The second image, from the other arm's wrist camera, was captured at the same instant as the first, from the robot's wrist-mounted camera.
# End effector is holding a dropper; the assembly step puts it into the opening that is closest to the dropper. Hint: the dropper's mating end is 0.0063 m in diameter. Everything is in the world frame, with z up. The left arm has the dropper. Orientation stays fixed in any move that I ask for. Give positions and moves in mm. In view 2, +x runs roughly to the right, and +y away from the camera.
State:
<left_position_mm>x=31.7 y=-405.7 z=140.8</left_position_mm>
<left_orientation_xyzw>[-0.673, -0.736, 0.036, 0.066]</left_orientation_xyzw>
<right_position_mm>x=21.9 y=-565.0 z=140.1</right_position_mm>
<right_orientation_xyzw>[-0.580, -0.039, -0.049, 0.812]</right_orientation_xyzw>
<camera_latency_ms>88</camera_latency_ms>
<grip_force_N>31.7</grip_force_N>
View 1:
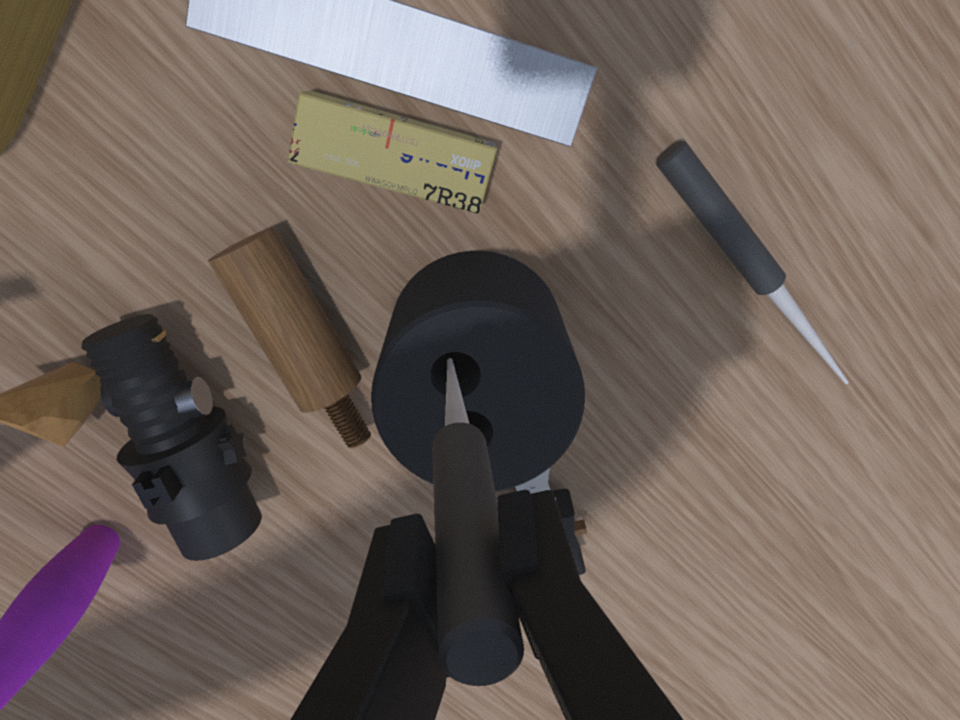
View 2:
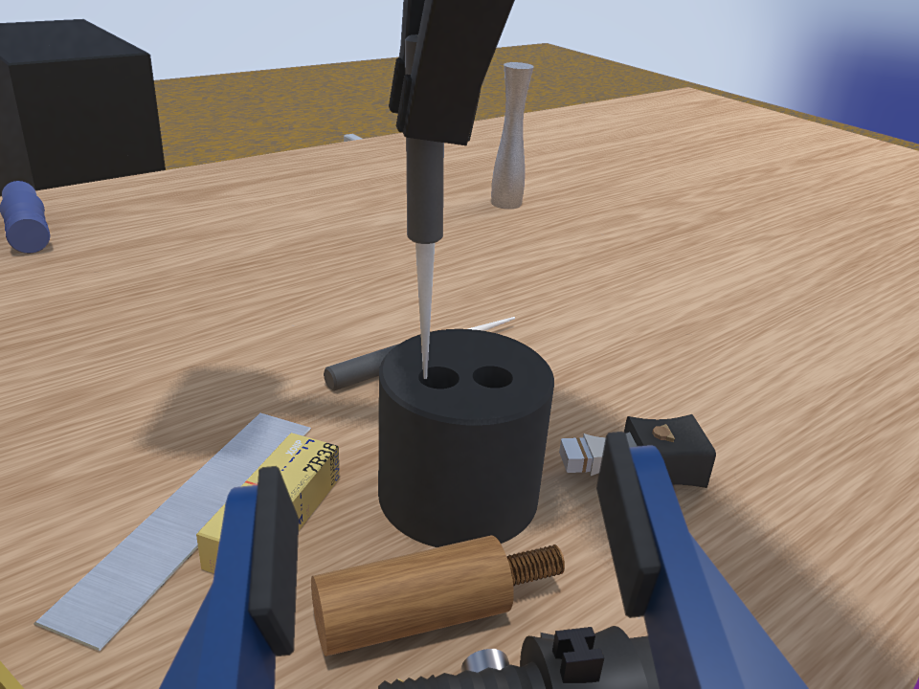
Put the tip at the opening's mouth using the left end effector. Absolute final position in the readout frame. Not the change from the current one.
x=36.5 y=-405.1 z=140.5

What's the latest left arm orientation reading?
[-0.673, -0.736, 0.036, 0.066]
